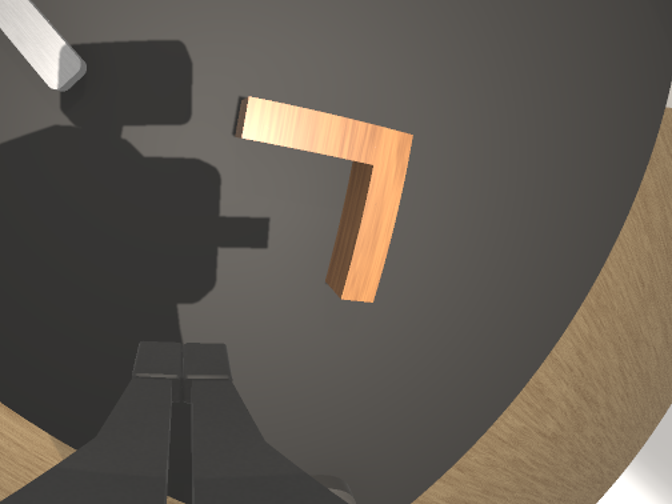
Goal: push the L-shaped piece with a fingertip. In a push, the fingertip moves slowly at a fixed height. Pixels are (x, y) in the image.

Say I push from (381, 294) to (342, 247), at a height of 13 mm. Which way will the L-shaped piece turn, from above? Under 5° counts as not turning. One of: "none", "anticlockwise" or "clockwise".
clockwise
